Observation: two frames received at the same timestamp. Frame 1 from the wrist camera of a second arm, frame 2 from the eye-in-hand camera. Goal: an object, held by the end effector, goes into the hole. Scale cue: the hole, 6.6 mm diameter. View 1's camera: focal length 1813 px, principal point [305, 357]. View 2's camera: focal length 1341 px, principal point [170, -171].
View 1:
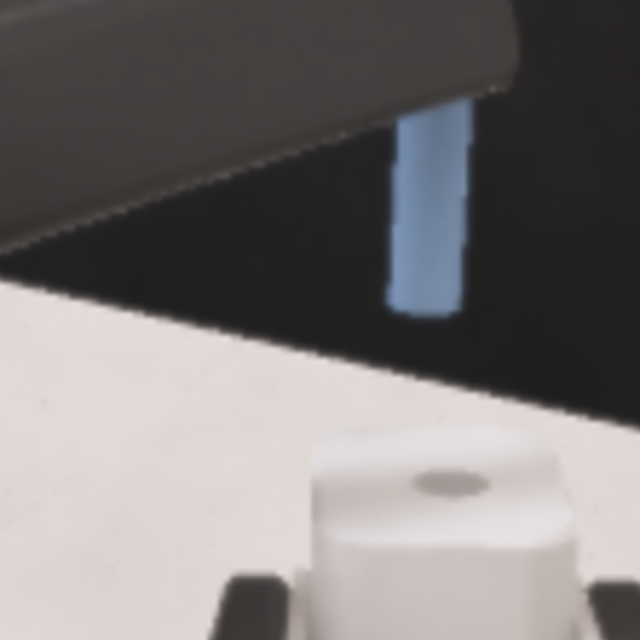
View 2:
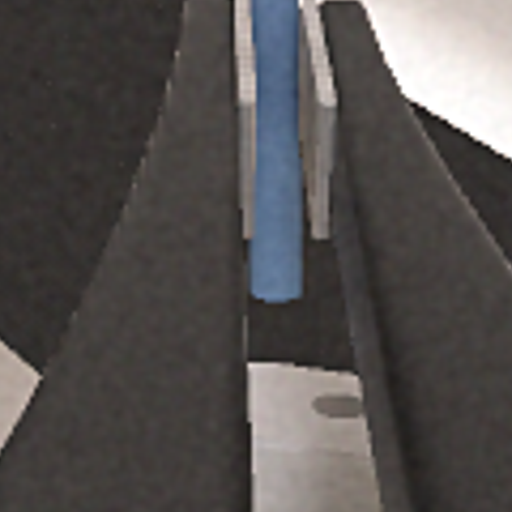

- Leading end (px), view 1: [424, 306]
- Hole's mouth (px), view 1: [450, 483]
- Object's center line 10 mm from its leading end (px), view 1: [430, 190]
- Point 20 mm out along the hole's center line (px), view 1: [459, 250]
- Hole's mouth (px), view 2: [340, 406]
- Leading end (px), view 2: [275, 292]
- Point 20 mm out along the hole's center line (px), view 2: [343, 236]
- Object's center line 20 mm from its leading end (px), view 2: [273, 121]
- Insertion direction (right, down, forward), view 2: [-0.02, 1.00, 0.02]
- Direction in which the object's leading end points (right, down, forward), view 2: [0.01, 1.00, -0.02]
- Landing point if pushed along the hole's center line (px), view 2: [273, 404]
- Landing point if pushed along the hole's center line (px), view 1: [420, 452]
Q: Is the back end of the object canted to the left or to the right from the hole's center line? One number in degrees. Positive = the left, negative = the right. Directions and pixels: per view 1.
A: -1
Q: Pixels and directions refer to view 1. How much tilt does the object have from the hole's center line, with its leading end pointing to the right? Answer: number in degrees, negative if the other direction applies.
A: -1
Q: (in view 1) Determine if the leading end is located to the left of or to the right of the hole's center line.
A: Left
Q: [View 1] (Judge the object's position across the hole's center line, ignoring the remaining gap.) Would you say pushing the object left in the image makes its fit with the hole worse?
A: Yes
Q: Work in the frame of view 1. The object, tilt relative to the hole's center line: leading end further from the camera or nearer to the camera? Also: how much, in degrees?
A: Nearer, 2°
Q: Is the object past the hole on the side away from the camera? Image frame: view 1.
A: Yes
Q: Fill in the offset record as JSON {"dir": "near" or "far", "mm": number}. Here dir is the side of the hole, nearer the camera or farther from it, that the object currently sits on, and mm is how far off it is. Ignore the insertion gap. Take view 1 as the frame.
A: {"dir": "far", "mm": 7.3}
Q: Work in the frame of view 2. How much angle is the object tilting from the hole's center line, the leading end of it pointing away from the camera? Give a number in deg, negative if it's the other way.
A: -2
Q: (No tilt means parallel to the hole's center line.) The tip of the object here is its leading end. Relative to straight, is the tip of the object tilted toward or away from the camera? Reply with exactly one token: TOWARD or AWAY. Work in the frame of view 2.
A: TOWARD
